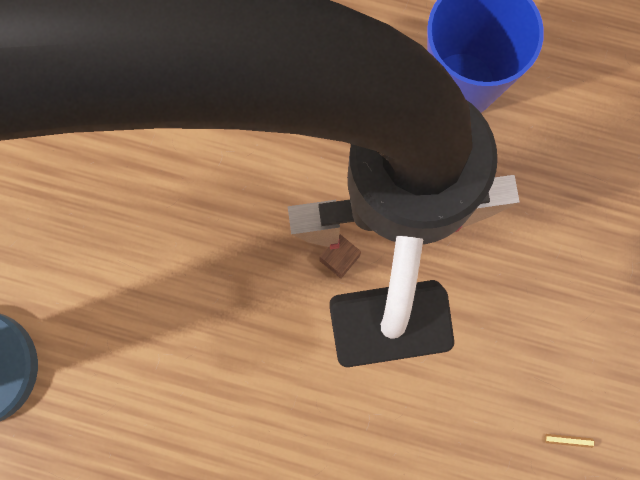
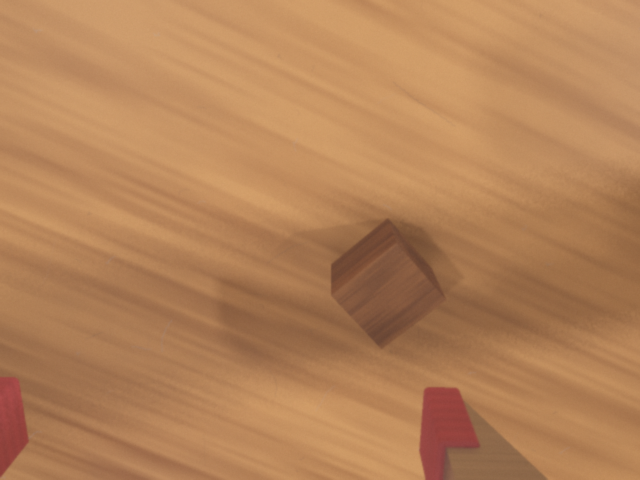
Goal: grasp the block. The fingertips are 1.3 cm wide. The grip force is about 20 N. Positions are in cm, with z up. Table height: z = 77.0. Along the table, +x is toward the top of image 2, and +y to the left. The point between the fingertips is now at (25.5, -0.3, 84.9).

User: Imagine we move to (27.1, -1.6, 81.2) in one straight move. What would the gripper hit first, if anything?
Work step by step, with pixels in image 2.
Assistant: Path of the gripper's tip: (221, 415) to (301, 273)
Height above the table: 7.9 cm to 4.2 cm
Nothing is in the way.
Answer: Nothing
